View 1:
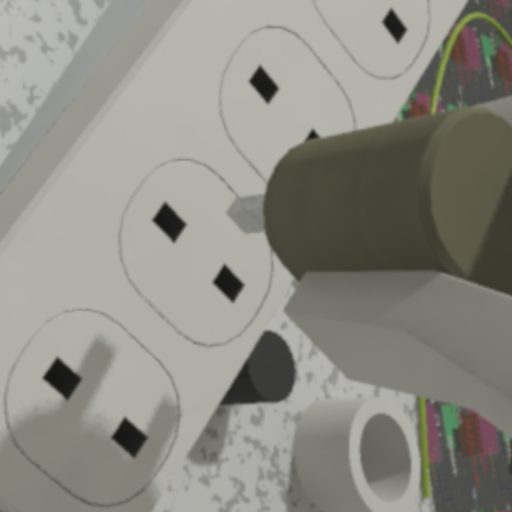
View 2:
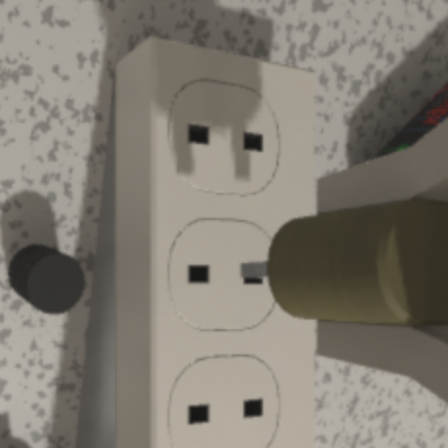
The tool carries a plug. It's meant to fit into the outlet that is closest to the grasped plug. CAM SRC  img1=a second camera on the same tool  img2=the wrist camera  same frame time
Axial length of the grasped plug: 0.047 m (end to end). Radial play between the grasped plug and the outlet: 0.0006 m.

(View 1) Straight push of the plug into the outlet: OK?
Yes. It's lined up and straight, so slide it straight in.
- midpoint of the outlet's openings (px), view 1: x=199, y=253
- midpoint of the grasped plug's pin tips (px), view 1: x=271, y=251
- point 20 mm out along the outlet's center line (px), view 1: x=265, y=250
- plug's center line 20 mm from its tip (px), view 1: x=356, y=247
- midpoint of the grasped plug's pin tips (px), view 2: x=278, y=271
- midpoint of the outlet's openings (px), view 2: x=226, y=274
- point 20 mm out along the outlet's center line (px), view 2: x=273, y=272
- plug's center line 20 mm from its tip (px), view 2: x=340, y=268
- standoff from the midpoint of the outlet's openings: 21.8 mm
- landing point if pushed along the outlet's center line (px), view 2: x=226, y=273
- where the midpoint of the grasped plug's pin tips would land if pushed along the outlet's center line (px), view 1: x=198, y=255
